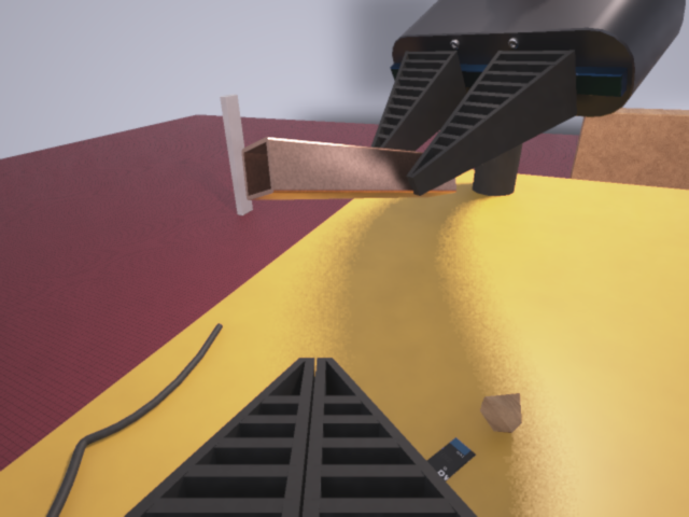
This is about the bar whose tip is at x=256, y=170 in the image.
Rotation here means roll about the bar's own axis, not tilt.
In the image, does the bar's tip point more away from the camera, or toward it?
toward
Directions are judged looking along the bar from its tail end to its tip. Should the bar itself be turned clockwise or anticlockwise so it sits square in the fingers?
anticlockwise
